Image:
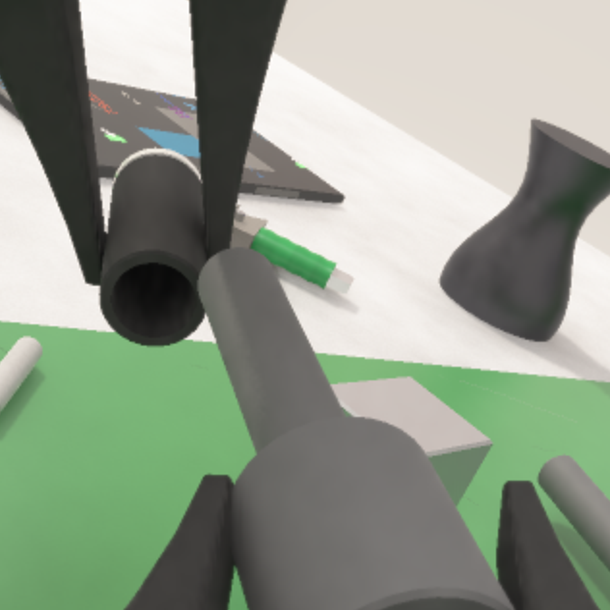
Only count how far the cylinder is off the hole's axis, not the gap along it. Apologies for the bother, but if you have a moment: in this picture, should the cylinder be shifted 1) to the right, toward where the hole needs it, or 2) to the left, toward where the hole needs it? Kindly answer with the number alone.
2

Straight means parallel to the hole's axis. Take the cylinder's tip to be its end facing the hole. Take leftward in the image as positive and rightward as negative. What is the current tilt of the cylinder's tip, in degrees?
8°

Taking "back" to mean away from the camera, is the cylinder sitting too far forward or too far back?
too far forward

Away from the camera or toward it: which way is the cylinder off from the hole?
toward

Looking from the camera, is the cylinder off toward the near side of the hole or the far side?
Near side
